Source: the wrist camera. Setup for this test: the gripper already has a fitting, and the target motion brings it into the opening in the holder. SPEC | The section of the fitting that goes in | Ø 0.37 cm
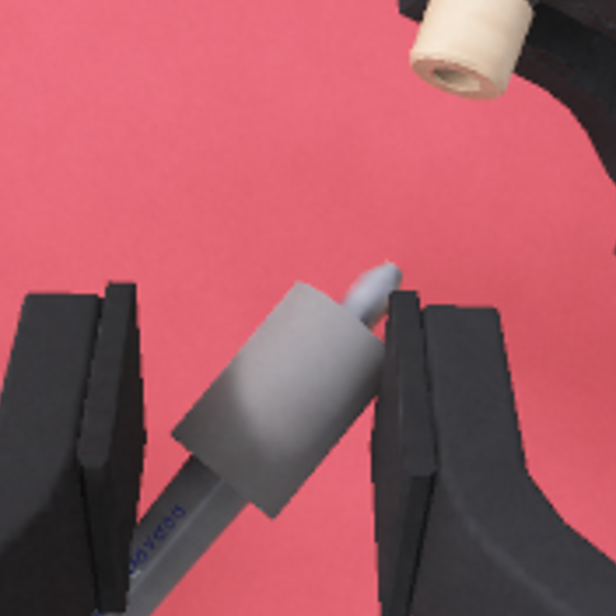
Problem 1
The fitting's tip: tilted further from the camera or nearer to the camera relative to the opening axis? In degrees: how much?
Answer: further, 5°
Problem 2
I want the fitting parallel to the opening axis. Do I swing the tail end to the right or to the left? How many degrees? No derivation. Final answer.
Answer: right, 20°
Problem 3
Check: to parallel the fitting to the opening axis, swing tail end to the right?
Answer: yes
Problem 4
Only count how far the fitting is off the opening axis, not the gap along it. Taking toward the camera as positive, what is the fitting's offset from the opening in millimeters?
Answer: 3.3 mm
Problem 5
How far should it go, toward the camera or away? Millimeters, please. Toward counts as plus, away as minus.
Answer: -3.3 mm
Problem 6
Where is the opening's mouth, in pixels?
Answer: [455, 79]
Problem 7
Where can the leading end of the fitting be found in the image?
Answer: [395, 268]
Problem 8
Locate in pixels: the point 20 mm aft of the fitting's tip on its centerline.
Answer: [237, 458]
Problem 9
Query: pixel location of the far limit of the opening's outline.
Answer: [452, 87]
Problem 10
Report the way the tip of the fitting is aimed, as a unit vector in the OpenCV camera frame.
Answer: [0.64, -0.77, 0.09]
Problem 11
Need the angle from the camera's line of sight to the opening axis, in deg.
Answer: 71°
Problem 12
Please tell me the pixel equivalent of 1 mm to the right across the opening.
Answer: 11.9
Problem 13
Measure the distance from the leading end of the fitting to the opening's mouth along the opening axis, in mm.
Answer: 17.3 mm
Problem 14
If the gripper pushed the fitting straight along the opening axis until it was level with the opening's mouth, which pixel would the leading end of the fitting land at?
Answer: [467, 69]
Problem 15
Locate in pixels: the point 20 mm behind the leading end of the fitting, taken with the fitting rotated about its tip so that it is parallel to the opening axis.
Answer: [311, 500]
